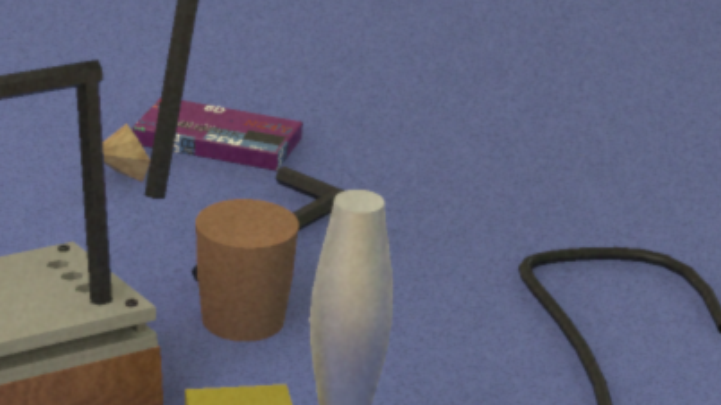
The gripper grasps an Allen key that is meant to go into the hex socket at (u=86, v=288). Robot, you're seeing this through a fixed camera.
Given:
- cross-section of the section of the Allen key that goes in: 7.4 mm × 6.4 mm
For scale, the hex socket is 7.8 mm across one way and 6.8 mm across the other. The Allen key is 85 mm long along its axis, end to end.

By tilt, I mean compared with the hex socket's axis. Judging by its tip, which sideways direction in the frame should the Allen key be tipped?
Right
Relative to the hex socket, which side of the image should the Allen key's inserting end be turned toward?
Right
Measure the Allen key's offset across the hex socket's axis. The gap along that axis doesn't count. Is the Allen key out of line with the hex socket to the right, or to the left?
right
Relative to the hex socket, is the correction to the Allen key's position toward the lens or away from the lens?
Toward the lens
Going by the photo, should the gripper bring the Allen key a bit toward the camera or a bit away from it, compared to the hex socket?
A bit toward the camera, 10.2 mm.
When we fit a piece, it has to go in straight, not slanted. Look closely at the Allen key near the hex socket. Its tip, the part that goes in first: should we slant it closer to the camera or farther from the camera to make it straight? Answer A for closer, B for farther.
B
